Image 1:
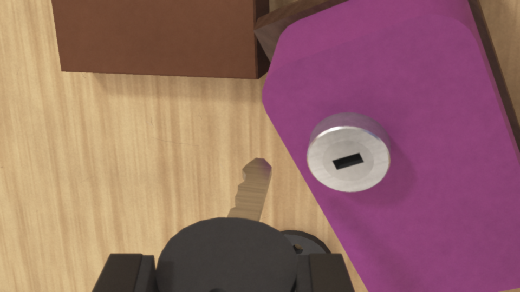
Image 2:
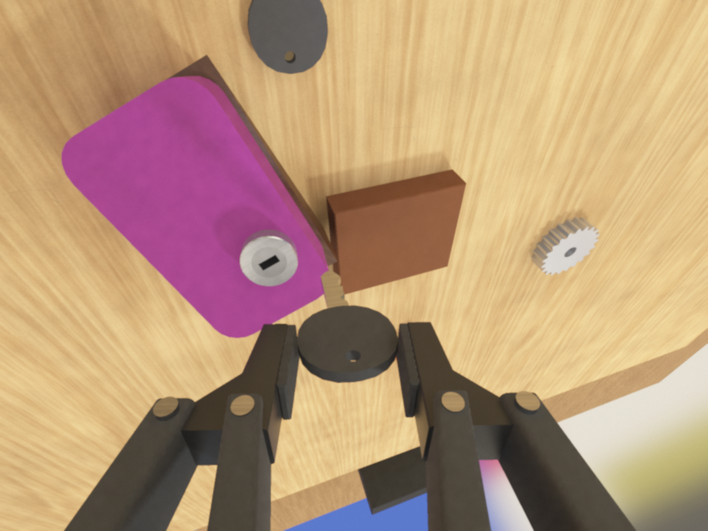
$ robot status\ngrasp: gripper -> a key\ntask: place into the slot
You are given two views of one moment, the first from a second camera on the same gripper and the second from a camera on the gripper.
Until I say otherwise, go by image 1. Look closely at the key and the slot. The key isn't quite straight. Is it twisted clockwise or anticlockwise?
clockwise

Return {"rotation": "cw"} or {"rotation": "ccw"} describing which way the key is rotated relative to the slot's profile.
{"rotation": "cw"}

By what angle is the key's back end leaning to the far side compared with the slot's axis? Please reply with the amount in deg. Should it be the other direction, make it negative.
-1.1

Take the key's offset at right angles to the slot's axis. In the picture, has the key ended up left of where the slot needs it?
Yes

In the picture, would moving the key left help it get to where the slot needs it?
No

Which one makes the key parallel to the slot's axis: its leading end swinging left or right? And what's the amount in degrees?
Left, 0.7°

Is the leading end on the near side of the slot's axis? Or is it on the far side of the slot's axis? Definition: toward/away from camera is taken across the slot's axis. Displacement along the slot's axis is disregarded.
Near side
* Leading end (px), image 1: (260, 162)
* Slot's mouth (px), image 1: (347, 161)
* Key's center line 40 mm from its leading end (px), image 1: (223, 284)
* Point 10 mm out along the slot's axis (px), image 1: (345, 186)
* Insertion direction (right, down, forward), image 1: [0.17, -0.59, 0.79]
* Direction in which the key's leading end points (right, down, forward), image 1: [0.18, -0.57, 0.80]
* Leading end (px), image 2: (329, 274)
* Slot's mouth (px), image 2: (269, 262)
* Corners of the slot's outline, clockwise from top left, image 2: (258, 264), (275, 254), (280, 261), (263, 270)
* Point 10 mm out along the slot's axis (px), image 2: (268, 276)
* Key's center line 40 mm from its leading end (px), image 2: (350, 349)
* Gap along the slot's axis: 0.0076 m
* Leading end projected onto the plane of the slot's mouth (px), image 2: (326, 264)
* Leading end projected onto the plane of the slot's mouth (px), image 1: (265, 143)

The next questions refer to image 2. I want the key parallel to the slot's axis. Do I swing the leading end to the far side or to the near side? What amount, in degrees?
Far side, 1.2°
